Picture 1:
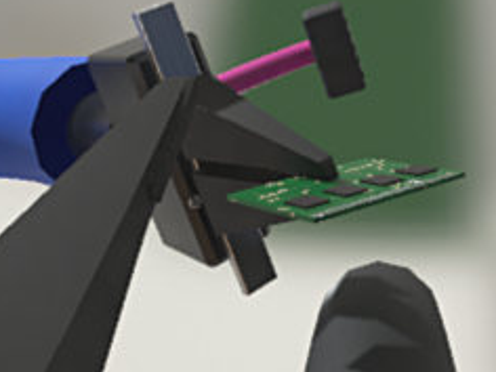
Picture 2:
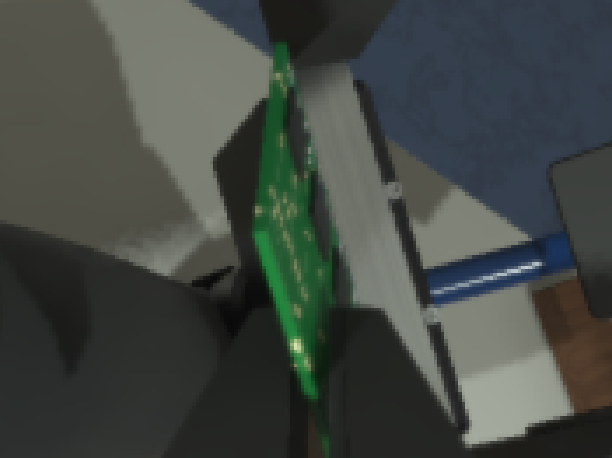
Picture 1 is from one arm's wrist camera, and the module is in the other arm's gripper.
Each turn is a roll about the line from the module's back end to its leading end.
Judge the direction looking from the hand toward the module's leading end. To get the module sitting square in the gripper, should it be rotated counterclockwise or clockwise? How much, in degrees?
clockwise, 14.0°
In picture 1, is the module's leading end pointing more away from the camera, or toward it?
toward
